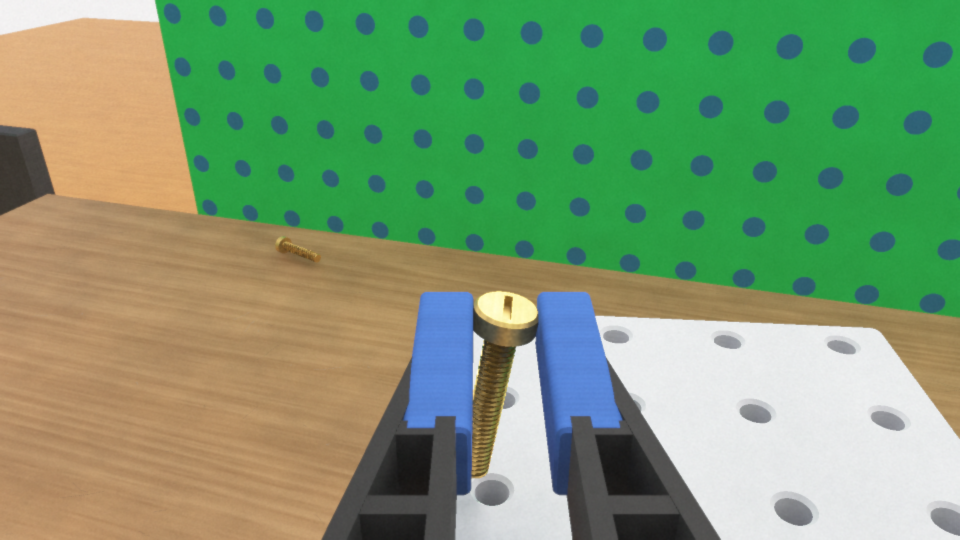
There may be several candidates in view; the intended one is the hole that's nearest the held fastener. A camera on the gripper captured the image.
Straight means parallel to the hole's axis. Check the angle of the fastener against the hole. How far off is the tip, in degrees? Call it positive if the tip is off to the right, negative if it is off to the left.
-9°
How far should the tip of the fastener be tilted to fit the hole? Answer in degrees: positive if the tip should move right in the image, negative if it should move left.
+9°
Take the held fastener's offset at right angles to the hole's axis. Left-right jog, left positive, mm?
-3.6 mm
